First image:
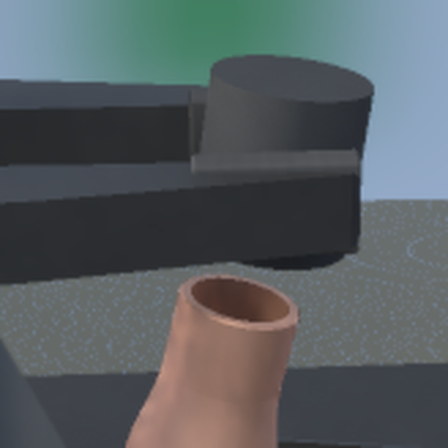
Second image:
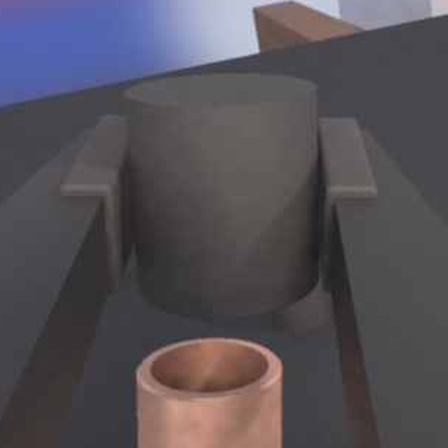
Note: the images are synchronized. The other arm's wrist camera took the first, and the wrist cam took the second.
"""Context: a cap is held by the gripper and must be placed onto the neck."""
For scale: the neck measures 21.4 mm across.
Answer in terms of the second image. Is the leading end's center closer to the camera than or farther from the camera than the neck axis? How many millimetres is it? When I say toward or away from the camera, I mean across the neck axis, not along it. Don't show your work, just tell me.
farther, 1.6 mm
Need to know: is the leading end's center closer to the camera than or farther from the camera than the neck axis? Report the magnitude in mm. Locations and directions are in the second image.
farther, 1.6 mm
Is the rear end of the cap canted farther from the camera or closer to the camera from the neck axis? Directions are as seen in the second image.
closer
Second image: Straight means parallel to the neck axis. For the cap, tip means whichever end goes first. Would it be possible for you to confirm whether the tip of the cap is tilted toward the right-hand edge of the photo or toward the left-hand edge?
It is tilted toward the right-hand edge.
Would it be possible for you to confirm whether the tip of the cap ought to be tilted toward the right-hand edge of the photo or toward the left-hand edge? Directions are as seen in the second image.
It ought to be tilted toward the left-hand edge.
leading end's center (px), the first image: (267, 241)
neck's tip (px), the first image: (240, 299)
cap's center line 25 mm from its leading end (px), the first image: (289, 99)
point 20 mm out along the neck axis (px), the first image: (266, 194)
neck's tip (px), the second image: (209, 365)
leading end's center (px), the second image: (229, 279)
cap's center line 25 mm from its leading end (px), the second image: (222, 114)
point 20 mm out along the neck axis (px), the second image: (208, 234)
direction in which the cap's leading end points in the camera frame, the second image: [0.01, 0.97, 0.24]
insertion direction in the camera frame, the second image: [-0.01, 0.99, 0.15]
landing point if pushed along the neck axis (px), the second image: (230, 360)
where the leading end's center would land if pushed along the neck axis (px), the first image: (250, 308)
